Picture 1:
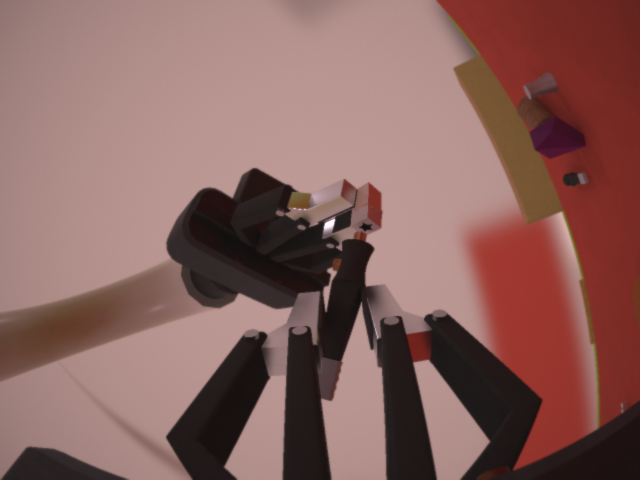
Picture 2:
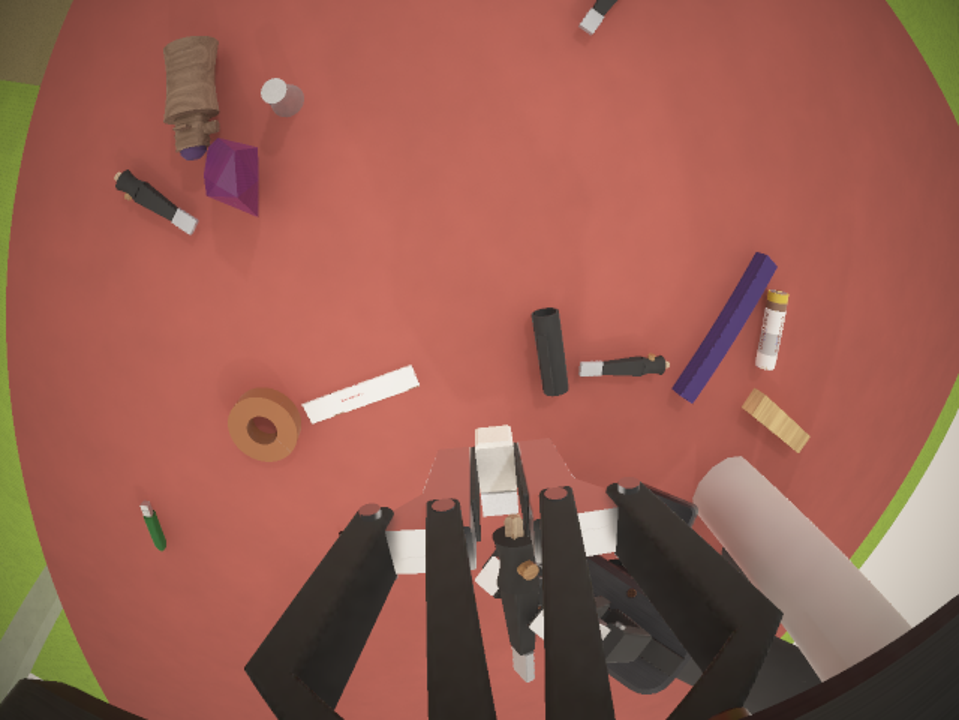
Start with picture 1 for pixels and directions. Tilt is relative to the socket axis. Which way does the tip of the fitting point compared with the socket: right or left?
Right
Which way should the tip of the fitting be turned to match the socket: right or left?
Left
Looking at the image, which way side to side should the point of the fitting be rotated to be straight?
Left
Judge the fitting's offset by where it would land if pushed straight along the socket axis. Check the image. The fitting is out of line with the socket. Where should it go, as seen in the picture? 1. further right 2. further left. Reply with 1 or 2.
1
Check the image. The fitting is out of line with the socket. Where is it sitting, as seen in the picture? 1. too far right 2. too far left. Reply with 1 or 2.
2
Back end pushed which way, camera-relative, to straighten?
Toward the camera.
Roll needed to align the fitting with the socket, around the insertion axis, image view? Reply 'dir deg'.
ccw 28
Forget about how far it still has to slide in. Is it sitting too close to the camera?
Yes
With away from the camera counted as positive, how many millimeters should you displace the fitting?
2.9 mm
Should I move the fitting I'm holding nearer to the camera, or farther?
I should move it farther.
